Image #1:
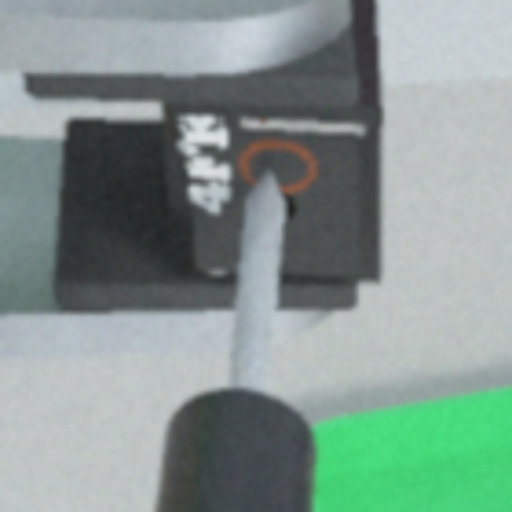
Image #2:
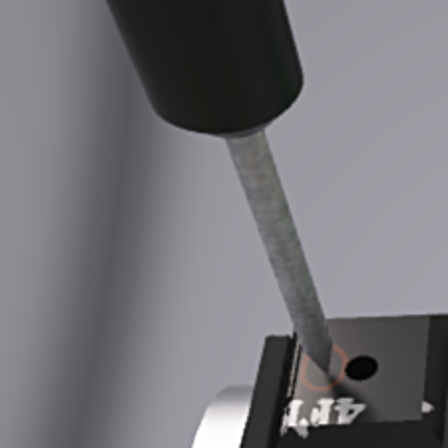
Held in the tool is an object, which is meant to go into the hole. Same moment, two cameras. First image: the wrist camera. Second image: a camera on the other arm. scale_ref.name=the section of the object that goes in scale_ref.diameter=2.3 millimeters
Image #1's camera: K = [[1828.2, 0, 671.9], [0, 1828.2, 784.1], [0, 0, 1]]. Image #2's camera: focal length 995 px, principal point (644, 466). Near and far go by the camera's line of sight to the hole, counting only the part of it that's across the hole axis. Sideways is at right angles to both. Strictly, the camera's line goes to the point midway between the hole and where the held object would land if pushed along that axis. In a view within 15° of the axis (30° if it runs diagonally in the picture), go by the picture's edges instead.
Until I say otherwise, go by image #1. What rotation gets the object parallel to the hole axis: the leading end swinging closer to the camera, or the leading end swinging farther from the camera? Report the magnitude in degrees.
3.2° farther

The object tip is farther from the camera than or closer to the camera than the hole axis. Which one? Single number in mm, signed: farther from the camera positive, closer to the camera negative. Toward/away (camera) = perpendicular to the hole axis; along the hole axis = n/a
-2.6

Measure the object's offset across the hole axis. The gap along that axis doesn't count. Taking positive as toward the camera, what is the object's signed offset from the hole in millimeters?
+2.6 mm

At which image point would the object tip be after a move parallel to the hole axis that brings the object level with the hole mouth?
(268, 171)

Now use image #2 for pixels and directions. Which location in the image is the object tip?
(326, 372)

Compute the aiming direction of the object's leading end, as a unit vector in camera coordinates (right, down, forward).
[-0.06, 0.53, 0.85]

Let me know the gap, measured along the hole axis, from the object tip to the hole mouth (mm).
0.2

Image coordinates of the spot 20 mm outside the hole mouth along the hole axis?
(285, 156)

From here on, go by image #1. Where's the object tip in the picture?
(268, 172)

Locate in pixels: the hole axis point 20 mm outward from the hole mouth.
(272, 396)

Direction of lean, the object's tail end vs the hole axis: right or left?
Left

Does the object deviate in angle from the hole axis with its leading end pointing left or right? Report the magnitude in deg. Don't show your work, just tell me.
2.4° right

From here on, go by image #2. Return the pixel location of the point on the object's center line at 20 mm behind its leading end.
(256, 169)

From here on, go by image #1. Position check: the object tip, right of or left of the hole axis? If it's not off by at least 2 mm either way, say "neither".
neither

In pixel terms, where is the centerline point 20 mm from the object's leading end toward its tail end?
(248, 375)

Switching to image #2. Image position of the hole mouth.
(361, 368)

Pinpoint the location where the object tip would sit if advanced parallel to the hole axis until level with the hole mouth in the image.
(327, 373)

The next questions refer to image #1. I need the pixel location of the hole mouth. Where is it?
(275, 207)
